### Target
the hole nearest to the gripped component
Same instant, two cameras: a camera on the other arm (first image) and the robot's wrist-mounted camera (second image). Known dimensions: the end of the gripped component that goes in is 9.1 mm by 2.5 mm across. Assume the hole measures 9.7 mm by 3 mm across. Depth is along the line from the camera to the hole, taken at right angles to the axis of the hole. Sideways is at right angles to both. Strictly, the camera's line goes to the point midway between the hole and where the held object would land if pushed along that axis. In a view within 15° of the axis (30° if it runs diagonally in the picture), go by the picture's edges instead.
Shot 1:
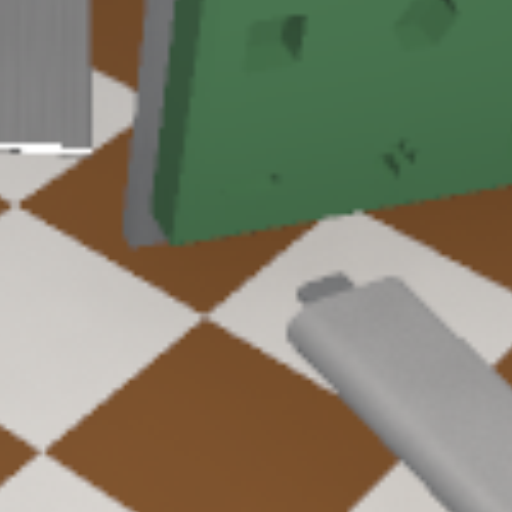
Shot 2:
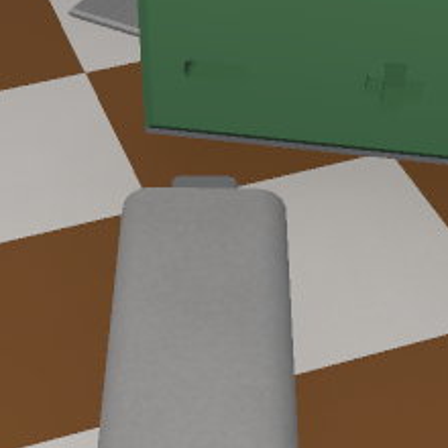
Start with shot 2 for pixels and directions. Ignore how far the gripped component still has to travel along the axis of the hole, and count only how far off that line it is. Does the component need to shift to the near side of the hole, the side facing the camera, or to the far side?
near
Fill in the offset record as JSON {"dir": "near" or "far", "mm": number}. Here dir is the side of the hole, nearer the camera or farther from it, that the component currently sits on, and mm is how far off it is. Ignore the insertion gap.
{"dir": "far", "mm": 2.6}
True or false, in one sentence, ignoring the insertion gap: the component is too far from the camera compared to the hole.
True, it is too far from the camera.
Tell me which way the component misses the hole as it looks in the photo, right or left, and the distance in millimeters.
Right, 3.9 millimeters
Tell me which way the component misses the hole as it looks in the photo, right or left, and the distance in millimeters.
Right, 3.9 millimeters
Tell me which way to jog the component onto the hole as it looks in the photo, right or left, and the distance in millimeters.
Left, 3.9 millimeters
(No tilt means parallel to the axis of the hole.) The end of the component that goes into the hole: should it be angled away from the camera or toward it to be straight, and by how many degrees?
Toward the camera, 4°
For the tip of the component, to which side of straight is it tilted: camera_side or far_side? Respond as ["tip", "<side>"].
["tip", "far_side"]
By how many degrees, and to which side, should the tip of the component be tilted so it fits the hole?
11° to the right
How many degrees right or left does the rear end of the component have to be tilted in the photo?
11° left.
